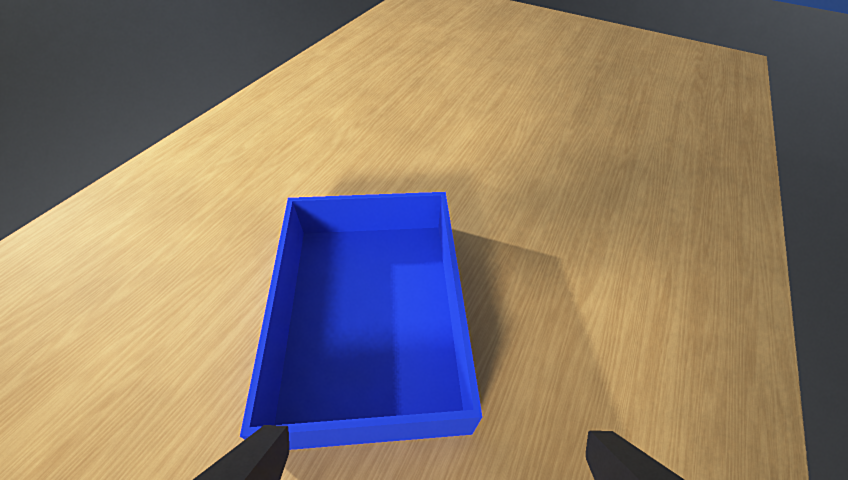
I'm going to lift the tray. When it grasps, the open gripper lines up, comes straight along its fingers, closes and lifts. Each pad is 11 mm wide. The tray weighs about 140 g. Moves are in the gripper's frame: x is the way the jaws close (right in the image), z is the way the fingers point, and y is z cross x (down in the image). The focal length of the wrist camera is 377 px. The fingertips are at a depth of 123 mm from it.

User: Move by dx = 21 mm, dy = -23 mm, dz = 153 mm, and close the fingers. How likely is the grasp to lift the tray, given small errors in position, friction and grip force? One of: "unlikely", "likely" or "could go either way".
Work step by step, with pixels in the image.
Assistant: Open fingertips: (391, 257) and (527, 260)
Their height above the table: 39 mm
Way in: clear.
The fingers overlap it by 9 mm from their tips.
Width at the pads: 5 mm
Once gripped, the pads press on it head-on.
Weight: about 140 g
Center of mass: (369, 307)
The pads can hold that.
Answer: likely

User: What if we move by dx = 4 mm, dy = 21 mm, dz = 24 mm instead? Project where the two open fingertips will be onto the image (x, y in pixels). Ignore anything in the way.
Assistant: (322, 441) and (564, 445)

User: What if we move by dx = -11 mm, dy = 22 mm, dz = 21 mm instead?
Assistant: (281, 447) and (529, 451)

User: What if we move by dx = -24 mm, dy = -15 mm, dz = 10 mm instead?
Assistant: (226, 375) and (509, 381)

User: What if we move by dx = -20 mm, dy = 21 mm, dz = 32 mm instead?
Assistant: (269, 425) and (501, 429)
